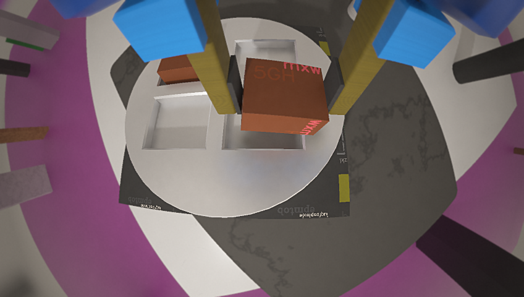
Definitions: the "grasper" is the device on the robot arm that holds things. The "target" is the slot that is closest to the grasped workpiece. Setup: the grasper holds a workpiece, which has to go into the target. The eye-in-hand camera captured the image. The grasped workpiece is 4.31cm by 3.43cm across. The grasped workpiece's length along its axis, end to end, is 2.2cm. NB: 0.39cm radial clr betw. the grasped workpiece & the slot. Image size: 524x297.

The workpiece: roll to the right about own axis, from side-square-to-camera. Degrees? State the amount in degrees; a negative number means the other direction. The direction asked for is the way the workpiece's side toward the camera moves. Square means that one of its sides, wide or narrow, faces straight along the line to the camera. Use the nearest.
23

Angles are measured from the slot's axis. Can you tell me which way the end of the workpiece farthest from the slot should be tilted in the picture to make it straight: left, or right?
Left

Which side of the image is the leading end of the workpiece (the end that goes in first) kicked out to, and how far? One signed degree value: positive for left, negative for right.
11°

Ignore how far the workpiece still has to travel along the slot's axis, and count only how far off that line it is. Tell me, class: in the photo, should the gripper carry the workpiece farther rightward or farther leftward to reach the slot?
It should carry it farther leftward.

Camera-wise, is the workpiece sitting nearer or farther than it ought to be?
farther

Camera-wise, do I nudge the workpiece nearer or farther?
nearer
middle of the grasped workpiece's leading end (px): (277, 106)
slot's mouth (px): (263, 117)
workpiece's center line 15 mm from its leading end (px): (283, 93)
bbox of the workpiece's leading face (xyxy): [240, 80, 313, 135]
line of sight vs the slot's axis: 25°
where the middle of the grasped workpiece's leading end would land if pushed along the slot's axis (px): (276, 116)
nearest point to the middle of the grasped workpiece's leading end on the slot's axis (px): (263, 108)
